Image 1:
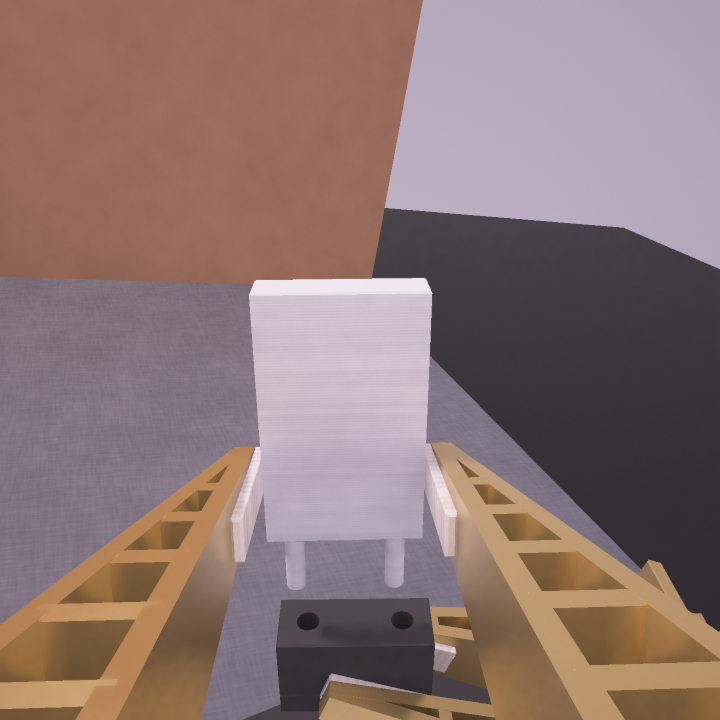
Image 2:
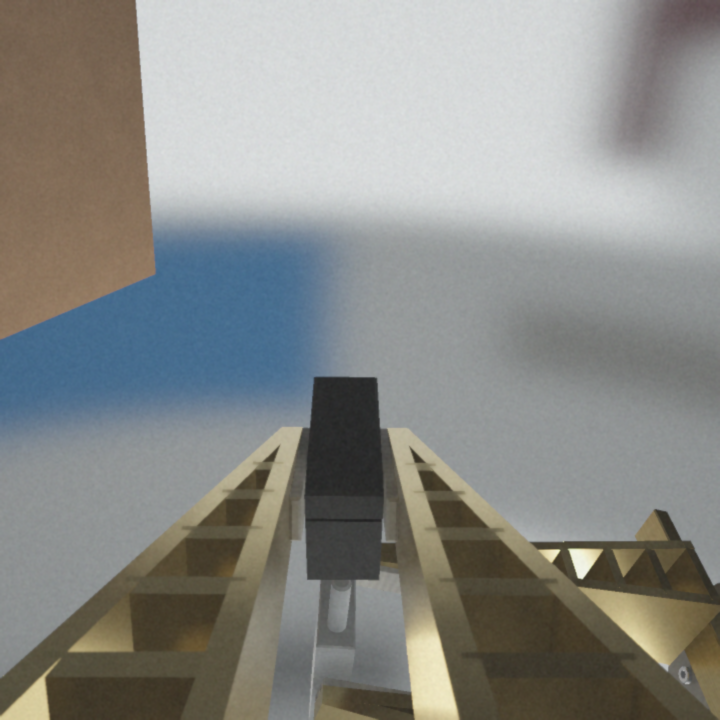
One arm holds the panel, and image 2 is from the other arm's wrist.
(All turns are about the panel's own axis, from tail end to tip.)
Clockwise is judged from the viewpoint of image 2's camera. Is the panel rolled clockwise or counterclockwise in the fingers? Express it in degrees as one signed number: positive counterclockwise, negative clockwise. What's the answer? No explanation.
0
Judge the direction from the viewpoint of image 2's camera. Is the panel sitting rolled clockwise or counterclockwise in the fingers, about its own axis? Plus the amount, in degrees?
0°
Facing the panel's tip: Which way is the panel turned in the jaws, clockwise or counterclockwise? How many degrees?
0°
